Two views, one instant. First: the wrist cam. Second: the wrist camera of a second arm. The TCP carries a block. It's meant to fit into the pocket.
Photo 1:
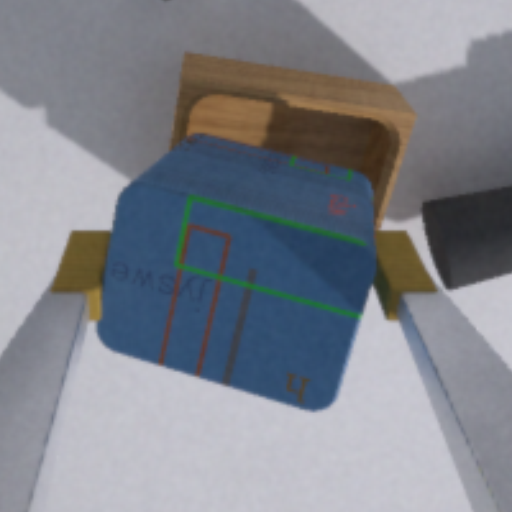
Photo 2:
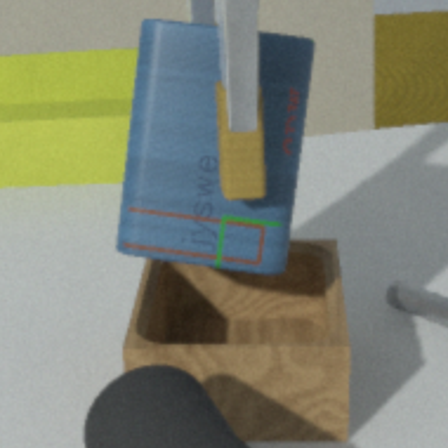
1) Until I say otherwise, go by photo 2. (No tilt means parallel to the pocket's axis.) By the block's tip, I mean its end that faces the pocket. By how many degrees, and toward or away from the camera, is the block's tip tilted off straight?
14 degrees, toward the camera.
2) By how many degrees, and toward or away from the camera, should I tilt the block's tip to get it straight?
14 degrees, away from the camera.
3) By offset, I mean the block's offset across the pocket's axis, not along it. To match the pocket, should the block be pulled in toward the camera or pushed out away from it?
Pulled in
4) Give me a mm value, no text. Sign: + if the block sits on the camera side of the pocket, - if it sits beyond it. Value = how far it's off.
-4.3
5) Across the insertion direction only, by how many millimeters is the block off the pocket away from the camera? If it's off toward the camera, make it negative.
+4.3 mm
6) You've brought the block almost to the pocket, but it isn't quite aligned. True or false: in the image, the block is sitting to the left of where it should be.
True
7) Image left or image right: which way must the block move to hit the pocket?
Image right
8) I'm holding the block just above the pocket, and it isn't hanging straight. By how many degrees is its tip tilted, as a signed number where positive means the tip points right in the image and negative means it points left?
-10°
